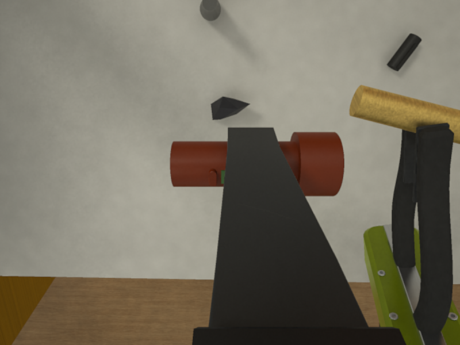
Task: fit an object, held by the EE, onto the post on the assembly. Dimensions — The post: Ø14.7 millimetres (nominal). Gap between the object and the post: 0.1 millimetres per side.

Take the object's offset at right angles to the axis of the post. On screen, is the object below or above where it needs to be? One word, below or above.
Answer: below

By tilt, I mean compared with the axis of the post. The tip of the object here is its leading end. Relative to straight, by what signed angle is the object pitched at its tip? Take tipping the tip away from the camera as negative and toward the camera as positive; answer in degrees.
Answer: -5°

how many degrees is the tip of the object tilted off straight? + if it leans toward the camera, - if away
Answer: -5°

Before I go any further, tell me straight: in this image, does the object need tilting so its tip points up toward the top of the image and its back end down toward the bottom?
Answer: No

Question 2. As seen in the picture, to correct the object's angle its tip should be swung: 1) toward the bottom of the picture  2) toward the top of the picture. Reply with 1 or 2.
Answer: 1

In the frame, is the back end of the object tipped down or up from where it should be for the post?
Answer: down

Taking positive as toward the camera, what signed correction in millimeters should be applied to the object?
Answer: -28 mm

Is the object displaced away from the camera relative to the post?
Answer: No
